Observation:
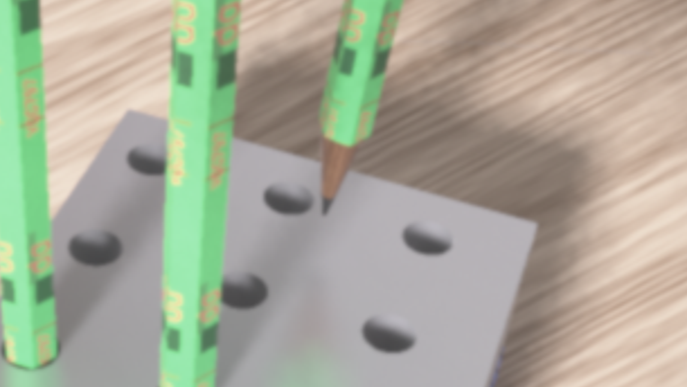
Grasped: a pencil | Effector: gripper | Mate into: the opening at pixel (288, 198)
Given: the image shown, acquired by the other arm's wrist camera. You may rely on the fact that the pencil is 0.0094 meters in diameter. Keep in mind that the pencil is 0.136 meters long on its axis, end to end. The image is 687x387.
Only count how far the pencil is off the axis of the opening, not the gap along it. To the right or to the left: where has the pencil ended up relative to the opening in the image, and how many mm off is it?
To the right, 7 mm

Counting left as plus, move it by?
7 mm

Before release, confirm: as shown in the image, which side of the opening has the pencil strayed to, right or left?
Right

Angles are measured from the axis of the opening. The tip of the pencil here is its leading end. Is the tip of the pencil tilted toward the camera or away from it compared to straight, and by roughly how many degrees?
Away from the camera, 4°

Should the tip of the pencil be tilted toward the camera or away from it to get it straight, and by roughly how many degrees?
Toward the camera, 4°

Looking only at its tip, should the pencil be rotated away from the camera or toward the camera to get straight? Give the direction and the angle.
Toward the camera, 4°

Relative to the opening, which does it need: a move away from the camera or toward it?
away

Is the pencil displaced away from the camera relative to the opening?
No

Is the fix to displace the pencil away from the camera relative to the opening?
Yes

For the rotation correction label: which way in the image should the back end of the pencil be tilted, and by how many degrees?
Left, 4°

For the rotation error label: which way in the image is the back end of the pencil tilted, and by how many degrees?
Right, 4°
